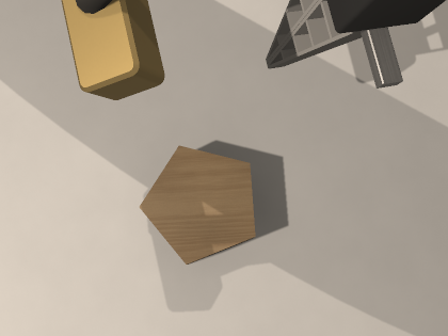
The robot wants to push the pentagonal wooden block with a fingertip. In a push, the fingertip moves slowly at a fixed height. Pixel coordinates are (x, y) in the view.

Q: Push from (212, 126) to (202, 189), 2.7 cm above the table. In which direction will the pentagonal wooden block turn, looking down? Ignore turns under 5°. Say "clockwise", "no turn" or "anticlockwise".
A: no turn
